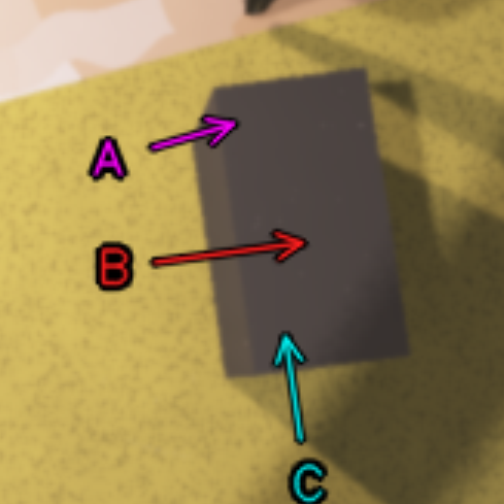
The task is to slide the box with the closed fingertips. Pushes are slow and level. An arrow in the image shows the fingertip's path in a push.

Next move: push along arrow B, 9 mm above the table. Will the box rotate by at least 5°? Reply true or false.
false
